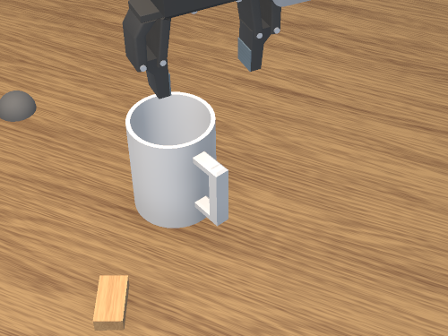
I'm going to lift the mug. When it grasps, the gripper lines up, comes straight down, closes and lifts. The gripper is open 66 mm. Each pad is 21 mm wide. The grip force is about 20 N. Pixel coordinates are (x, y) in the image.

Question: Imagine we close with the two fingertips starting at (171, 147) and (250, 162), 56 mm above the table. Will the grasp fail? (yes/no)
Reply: no
